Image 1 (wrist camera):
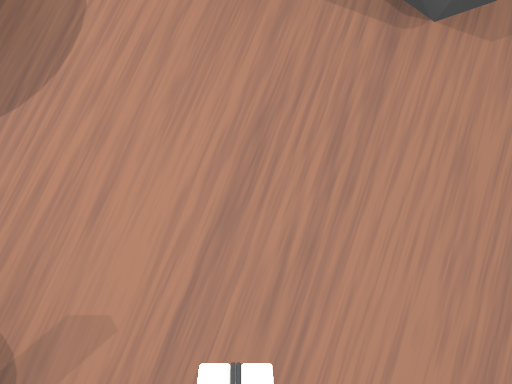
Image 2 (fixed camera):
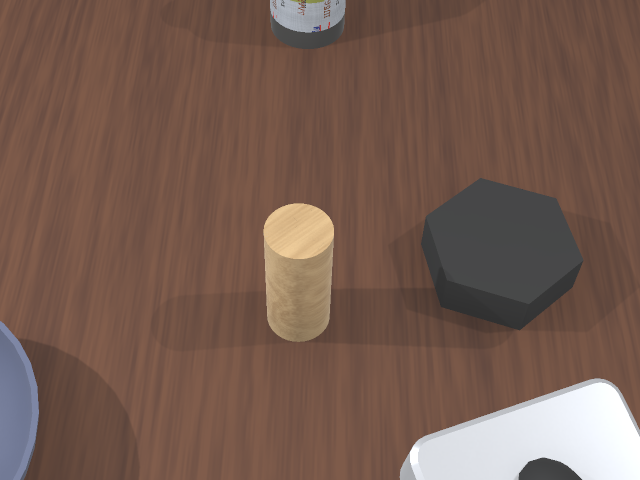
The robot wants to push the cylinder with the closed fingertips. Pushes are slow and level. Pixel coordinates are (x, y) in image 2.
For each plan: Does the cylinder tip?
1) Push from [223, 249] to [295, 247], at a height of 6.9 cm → Yes
